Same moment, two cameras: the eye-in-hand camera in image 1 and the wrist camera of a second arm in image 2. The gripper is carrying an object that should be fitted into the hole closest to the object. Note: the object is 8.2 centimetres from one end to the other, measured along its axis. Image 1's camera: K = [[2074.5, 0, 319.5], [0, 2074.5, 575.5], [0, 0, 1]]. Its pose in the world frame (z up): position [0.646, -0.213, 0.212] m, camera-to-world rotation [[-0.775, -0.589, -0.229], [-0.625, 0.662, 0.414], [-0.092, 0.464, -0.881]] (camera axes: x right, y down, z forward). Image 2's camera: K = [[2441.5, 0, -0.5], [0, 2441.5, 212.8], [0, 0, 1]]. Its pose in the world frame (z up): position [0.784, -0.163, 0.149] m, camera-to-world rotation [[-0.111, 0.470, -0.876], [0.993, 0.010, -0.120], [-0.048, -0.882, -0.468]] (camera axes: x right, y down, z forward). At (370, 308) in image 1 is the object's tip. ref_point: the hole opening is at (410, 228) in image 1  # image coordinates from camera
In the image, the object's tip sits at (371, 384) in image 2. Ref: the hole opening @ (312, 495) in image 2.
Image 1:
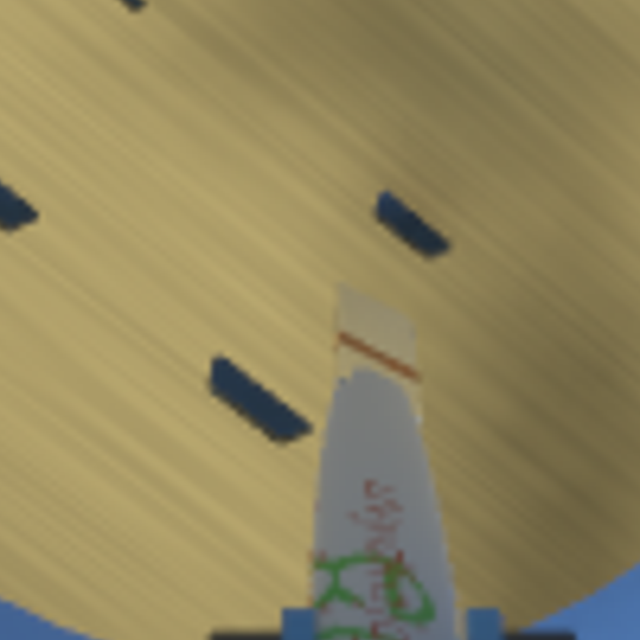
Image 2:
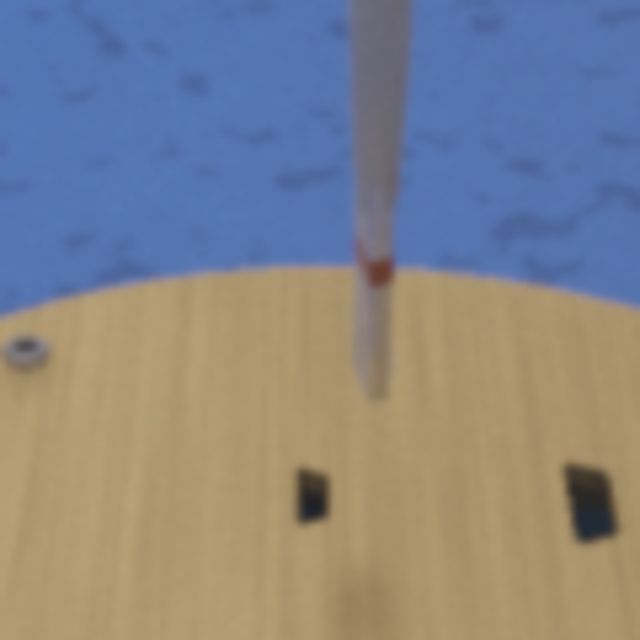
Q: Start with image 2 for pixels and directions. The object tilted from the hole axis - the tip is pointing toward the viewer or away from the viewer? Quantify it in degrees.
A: toward, 7°
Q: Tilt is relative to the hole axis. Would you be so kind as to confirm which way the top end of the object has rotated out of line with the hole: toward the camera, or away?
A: Away
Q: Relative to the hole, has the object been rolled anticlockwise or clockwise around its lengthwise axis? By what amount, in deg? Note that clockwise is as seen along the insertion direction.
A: anticlockwise, 9°
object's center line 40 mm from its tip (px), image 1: (382, 552)
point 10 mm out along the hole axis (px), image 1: (403, 265)
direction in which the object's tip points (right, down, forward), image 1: [0.00, -0.53, 0.85]
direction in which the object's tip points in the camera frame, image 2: [0.03, 0.93, 0.36]
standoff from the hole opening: 10.8 mm
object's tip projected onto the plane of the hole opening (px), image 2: (368, 495)
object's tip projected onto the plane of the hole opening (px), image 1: (379, 266)
